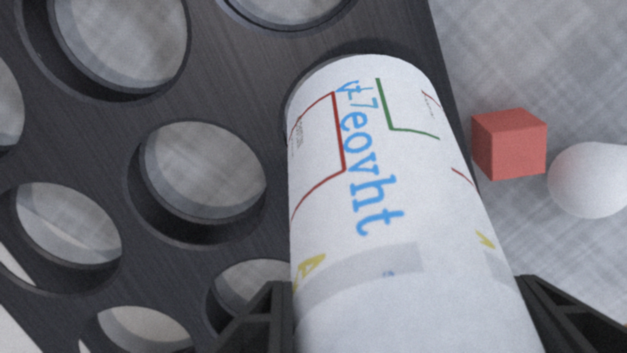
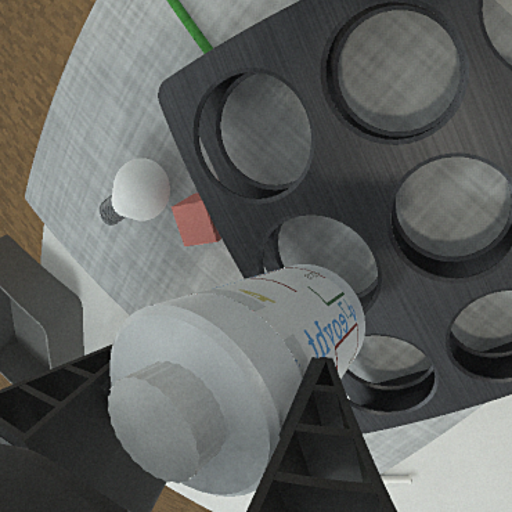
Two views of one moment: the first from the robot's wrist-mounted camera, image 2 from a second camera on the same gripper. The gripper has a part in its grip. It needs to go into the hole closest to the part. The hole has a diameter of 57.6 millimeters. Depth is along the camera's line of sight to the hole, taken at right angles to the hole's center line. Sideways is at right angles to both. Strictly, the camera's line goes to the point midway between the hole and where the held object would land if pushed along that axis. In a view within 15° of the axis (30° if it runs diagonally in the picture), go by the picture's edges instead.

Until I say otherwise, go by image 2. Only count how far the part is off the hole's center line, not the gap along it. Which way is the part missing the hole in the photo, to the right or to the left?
It's missing it to the right.
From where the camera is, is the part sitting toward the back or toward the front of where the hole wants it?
back
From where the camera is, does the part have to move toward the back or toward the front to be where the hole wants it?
front
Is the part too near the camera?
No
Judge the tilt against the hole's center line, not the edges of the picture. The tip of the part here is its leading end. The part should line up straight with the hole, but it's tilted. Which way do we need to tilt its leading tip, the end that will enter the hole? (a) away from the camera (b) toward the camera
b
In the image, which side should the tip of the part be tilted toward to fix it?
Left
